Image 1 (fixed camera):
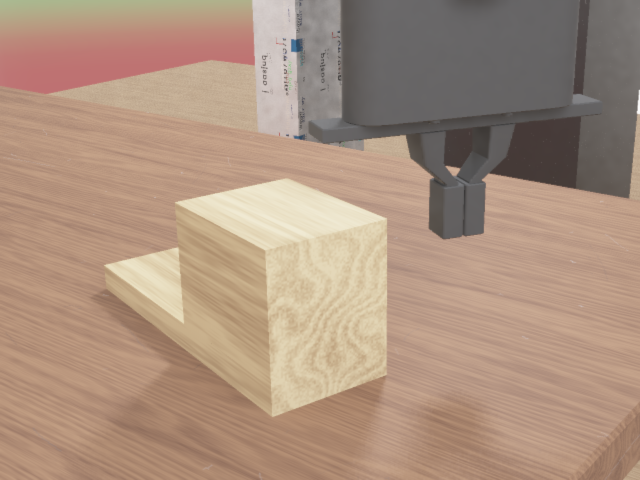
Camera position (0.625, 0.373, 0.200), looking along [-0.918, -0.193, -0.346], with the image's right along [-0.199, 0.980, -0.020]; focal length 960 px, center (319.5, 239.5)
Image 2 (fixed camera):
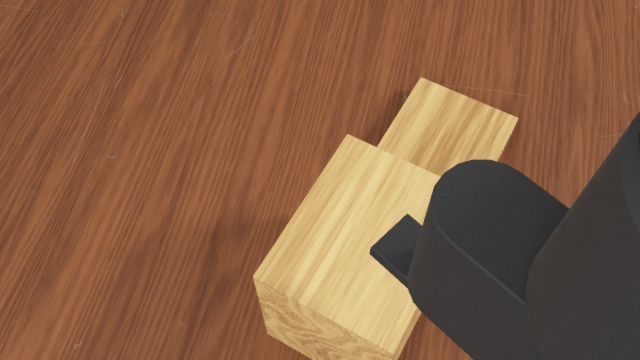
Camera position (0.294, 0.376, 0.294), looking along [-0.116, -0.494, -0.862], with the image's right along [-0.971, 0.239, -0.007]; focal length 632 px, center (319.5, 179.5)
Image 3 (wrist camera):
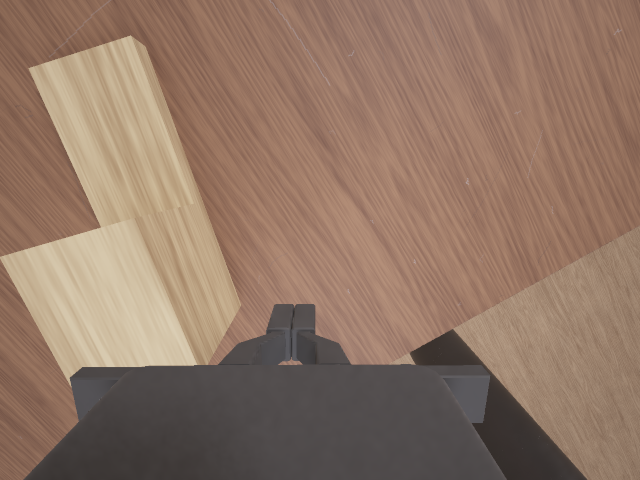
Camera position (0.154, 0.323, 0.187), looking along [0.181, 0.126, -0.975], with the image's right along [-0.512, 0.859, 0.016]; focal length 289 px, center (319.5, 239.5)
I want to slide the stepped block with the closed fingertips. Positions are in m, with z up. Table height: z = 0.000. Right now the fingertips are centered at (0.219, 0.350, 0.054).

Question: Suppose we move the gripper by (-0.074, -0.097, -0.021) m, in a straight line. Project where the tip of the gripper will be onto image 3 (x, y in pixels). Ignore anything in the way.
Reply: (199, 81)

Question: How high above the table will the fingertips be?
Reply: 0.033 m

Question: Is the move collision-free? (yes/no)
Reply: yes
